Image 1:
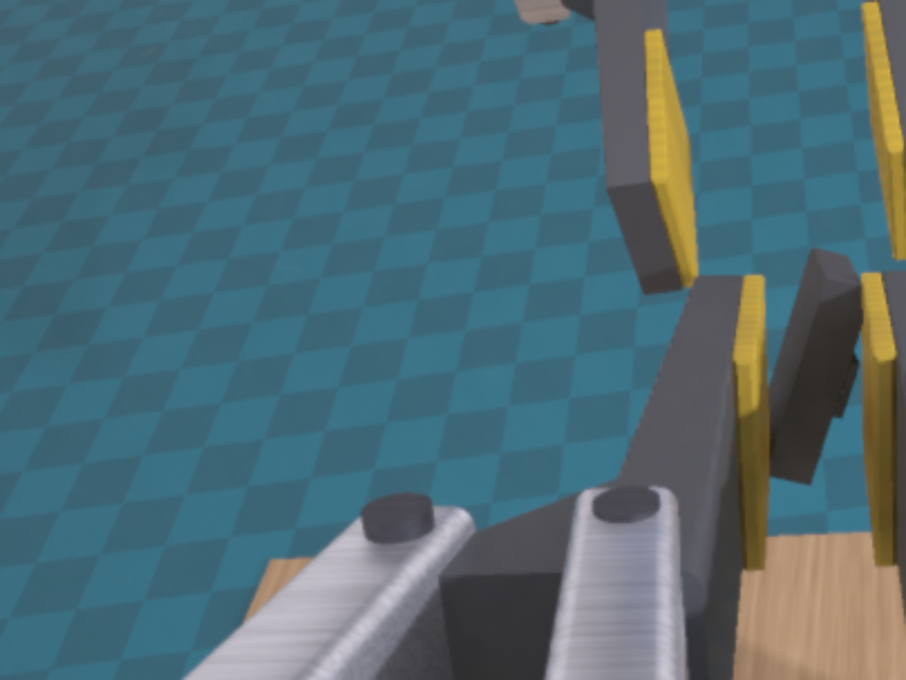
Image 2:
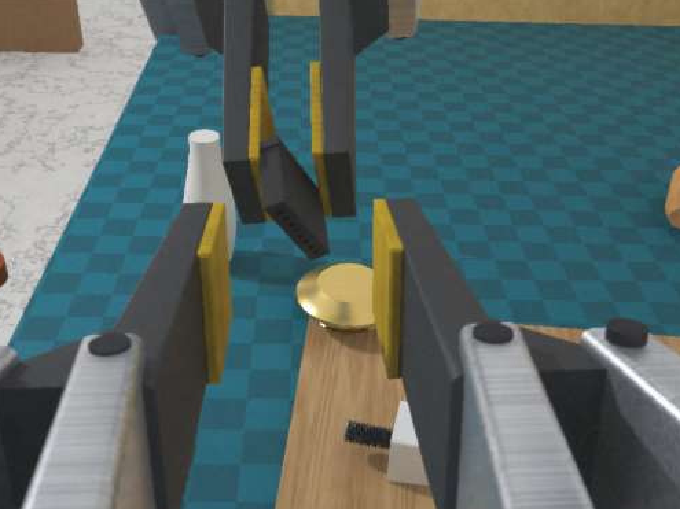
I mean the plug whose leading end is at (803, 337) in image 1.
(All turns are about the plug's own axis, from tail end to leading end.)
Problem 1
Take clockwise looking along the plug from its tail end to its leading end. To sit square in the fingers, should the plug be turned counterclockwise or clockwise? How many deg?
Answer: 18 deg counterclockwise

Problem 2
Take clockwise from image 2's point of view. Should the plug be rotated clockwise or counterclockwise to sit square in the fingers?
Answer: clockwise

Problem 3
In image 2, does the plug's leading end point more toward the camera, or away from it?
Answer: toward

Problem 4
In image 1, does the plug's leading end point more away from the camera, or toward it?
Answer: away

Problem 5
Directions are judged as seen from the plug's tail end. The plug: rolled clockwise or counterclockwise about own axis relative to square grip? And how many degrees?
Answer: 18 deg clockwise

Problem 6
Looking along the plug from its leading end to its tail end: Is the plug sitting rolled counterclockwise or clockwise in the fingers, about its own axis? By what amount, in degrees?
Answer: 18 deg counterclockwise
